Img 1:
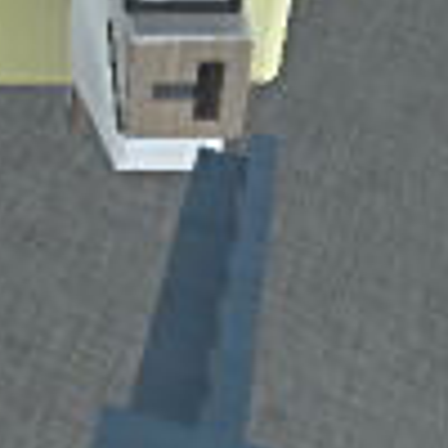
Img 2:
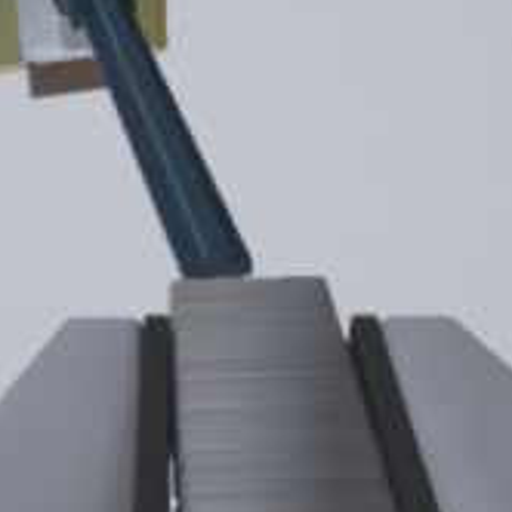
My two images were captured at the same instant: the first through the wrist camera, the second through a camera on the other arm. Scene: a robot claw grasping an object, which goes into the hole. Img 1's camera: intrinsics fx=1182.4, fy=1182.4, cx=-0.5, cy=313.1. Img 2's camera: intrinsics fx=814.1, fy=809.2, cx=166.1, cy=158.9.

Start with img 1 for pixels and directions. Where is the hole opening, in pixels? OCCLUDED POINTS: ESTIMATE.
(187,91)
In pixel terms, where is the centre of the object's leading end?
(232,163)
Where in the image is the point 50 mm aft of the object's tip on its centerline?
(183,412)
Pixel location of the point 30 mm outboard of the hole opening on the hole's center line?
(216,258)
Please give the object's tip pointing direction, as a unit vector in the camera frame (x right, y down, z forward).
[0.24, -0.48, 0.84]
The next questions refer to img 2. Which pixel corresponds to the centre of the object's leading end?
(218,263)
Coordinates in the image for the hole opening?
(244,335)
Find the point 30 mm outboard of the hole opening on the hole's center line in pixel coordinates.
(219,174)
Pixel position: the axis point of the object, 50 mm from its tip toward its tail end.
(114,27)
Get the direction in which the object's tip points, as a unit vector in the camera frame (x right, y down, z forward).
[0.29, 0.66, -0.69]
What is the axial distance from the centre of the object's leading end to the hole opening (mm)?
15.8 mm
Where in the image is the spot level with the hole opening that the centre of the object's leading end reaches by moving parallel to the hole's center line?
(231,360)
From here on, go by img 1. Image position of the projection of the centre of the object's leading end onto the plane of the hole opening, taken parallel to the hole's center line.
(215,82)
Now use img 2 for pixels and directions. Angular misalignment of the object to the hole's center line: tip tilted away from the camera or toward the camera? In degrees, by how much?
Away, 15.5°
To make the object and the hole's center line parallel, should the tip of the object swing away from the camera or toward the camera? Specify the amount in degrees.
Toward, 15.5°
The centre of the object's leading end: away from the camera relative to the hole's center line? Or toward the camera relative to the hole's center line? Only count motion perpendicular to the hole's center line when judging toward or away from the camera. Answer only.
Away
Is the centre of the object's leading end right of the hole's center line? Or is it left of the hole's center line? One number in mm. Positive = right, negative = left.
-1.7
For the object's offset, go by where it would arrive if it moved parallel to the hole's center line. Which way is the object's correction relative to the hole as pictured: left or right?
Right
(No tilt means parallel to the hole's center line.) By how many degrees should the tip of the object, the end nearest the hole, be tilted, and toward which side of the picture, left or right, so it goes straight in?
13.0° to the left
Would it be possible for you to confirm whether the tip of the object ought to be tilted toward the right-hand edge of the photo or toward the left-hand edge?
It ought to be tilted toward the left-hand edge.
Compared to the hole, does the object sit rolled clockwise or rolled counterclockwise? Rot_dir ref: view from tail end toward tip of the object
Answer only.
Clockwise
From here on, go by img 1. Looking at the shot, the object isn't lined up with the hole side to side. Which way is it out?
Right
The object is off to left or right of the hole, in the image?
Right
